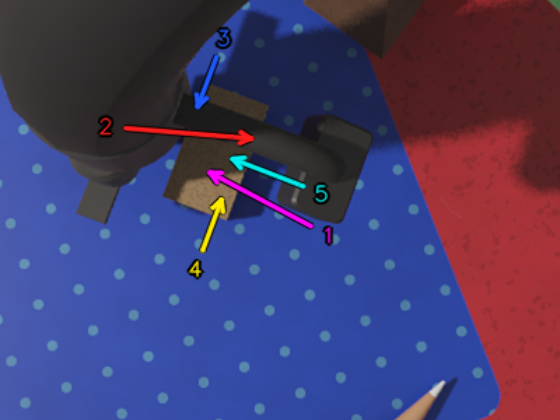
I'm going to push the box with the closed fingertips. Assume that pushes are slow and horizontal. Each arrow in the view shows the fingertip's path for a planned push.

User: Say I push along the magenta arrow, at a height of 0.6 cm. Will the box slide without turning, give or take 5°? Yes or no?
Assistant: No
